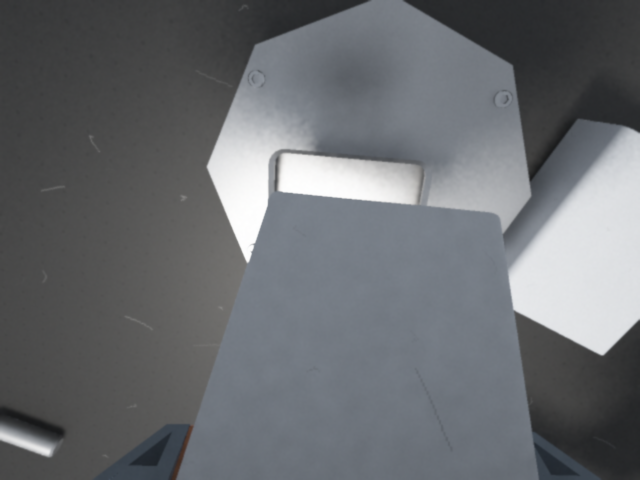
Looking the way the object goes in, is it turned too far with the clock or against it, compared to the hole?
Against it
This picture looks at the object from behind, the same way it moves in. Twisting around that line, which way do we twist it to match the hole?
Clockwise.
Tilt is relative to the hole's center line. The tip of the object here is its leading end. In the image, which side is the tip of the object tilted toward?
Right
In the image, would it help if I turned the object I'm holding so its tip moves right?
No
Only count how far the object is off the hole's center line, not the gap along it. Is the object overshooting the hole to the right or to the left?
right
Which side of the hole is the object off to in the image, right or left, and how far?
Right, 8.5 mm
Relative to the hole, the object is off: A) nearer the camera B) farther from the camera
A
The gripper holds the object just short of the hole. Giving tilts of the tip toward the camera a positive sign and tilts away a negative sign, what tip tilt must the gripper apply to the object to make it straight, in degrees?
-30.1°
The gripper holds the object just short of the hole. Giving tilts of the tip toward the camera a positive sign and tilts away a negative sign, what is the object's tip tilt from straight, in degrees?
+30.1°
